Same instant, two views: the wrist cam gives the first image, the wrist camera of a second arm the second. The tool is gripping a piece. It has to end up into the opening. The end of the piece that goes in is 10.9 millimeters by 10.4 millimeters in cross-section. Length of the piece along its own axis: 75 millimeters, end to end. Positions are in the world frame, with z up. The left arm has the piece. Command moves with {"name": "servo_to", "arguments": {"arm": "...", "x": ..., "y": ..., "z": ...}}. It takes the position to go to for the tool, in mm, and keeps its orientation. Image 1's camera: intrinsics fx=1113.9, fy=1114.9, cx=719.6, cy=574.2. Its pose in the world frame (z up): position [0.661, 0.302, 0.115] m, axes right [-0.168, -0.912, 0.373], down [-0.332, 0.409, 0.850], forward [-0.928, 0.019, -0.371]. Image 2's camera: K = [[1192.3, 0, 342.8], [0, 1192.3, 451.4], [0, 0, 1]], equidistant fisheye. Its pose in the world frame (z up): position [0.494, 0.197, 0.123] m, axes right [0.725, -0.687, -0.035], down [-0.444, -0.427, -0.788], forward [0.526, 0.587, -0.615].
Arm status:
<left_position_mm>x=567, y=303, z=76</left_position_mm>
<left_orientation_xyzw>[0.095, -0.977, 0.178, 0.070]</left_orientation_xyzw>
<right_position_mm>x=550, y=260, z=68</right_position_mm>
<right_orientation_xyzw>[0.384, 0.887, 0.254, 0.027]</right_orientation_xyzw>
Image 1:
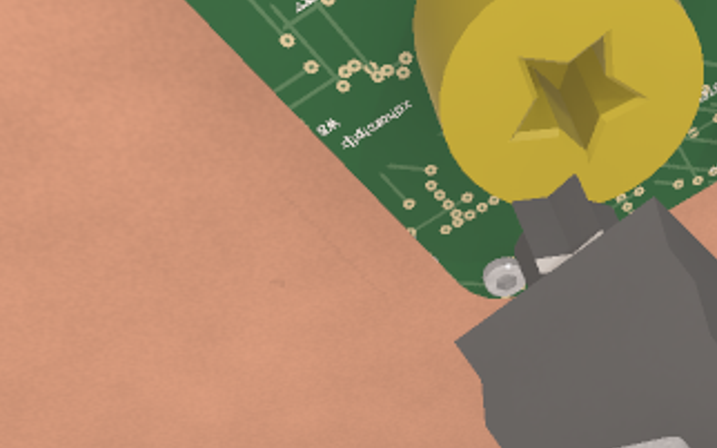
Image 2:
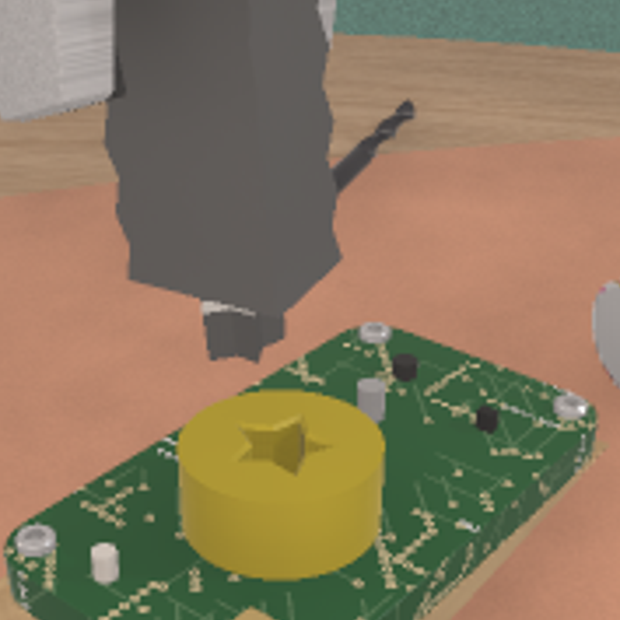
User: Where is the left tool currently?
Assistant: x=567, y=303, z=76

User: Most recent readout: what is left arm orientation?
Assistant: [0.095, -0.977, 0.178, 0.070]

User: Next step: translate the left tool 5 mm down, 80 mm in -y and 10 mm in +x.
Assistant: {"name": "servo_to", "arguments": {"arm": "left", "x": 577, "y": 223, "z": 71}}
